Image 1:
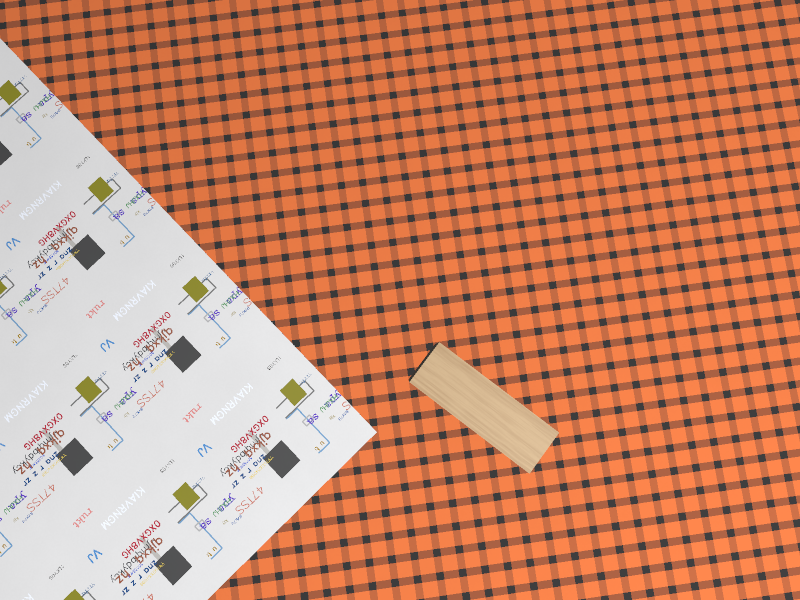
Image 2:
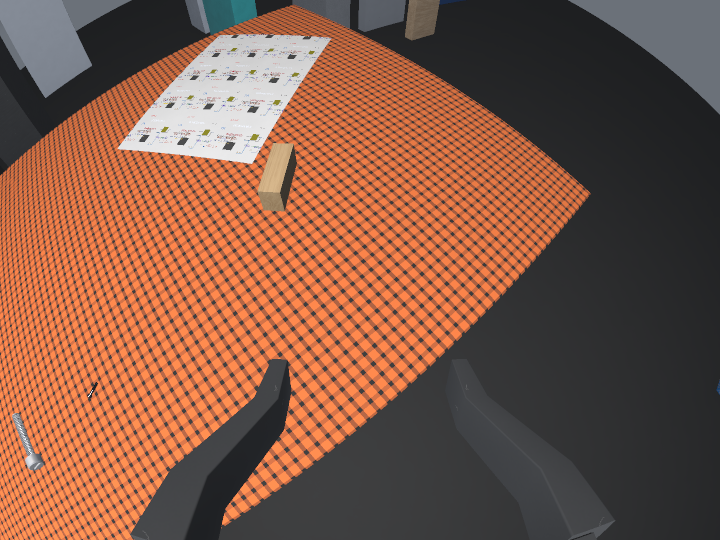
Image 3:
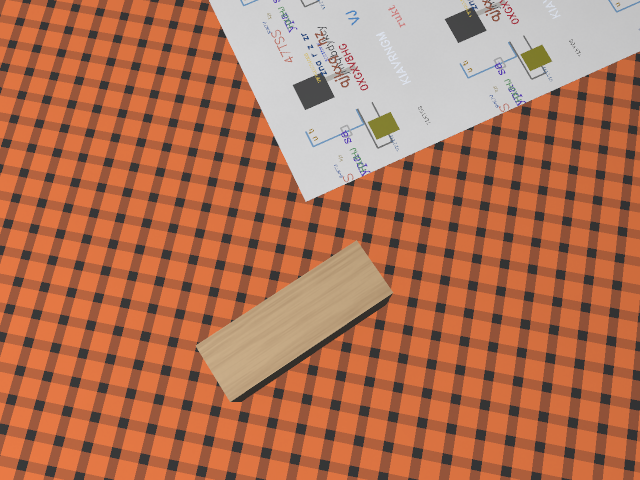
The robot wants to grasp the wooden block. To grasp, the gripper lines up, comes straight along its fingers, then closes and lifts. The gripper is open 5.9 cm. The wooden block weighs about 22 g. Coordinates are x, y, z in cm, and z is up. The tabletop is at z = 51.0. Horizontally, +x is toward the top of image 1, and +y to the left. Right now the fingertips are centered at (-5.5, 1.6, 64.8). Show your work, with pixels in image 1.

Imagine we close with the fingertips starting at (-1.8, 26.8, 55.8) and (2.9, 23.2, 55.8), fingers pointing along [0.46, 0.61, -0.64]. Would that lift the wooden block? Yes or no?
Open fingertips: (392, 422) and (483, 301)
Their height above the table: 4.8 cm
Way in: clear.
Between the pads: nothing. They close 1.7 cm to the side of it.
Answer: No
